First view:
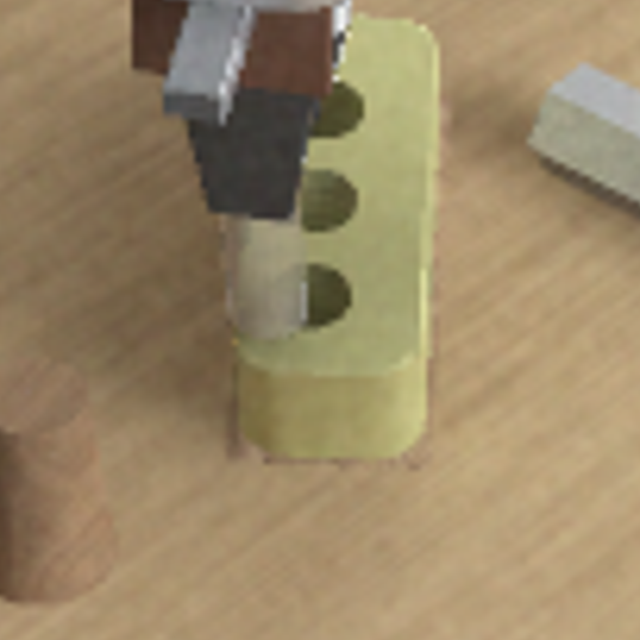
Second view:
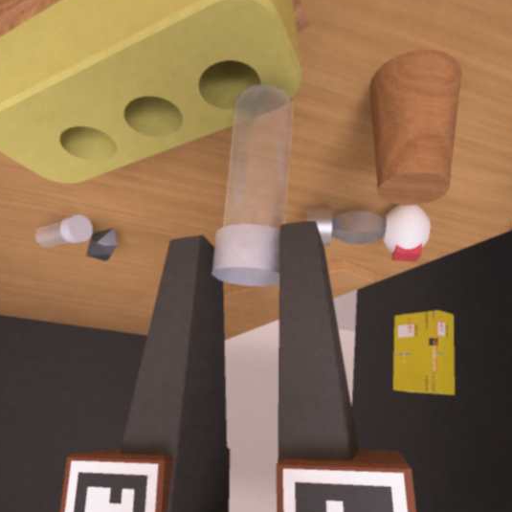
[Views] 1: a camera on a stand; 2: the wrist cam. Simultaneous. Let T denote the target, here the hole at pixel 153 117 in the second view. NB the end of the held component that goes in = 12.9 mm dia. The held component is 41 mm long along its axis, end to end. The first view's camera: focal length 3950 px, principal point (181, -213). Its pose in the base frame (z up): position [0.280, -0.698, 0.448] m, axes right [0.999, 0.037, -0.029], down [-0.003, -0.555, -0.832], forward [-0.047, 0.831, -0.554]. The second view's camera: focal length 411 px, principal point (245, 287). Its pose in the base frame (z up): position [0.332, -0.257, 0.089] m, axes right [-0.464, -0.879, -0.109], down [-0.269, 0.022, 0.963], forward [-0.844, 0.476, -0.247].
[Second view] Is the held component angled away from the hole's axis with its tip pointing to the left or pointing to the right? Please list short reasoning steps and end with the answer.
Tip at (264, 101)
30 mm back along its center line: (254, 227)
If it were straight, that would be at (275, 221)
The difference has a component of 19.7 px to the left
At about 4.86 px/mm, that's 19.7 / 4.86 = 4.1 mm
Its back end leans asin(4.1 / 30) = 8° that way, so its tip points to the right
Answer: Right
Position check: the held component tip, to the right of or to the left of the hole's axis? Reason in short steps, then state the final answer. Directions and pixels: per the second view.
Tip at (264, 101), hole at (153, 117)
Gap along the axis ≈ 1.2 mm
Pushed straight in, it lands at (264, 97)
Its miss has a component of 111.4 px to the right
Scale that way ≈ 4.36 px/mm
Offset = 111.4 / 4.36 = 25.6 mm
Answer: Right
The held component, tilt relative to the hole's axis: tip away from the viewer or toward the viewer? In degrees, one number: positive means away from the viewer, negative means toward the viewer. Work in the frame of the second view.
-7
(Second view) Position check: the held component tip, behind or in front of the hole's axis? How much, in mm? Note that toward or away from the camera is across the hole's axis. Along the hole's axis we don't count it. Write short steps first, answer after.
The second view: tip at (264, 101), hole at (153, 117)
The first view: tip at (268, 316), hole at (317, 200)
Let g be the gap along the axis, d the offset away from the second view's camera, and s the offset to the right in the second view
s ≈ 25.5 mm
In the second view it looks -5.8 mm out along the axis: 0.76 g + 0.65 d - 0.1 s = -5.8
In the first view it looks -8.6 mm across the axis (right is positive): -0.84 d - 0.54 s = -8.6
Solving: g = 1.0 mm, d = -6.2 mm
Answer: In front, 6.2 mm
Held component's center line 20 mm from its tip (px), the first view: (261, 221)
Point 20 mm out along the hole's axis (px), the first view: (315, 120)
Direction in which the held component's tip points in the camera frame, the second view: [0.08, -0.97, 0.22]
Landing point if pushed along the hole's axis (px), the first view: (268, 321)
